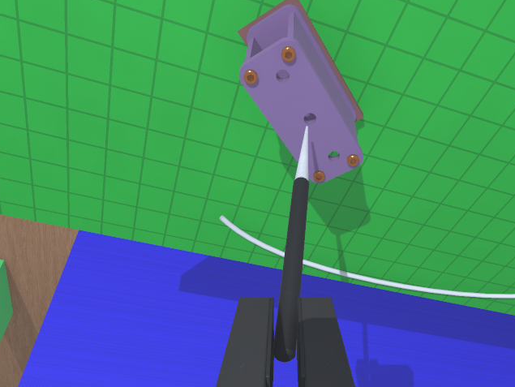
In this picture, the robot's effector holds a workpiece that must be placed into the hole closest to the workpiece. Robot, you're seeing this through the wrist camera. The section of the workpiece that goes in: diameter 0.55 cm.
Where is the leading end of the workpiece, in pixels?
(307, 127)
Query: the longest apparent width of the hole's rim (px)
13 px
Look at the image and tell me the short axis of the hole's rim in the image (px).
11 px
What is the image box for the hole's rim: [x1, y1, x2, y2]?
[303, 113, 316, 124]
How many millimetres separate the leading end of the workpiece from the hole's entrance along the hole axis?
9 mm
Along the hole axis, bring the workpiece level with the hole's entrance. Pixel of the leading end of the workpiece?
(306, 117)
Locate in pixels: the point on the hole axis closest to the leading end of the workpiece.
(310, 128)
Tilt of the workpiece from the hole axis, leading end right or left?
Right
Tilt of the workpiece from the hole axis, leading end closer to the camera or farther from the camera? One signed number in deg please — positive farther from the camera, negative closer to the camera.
0
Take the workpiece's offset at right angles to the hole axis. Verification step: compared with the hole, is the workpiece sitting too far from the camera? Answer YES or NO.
NO
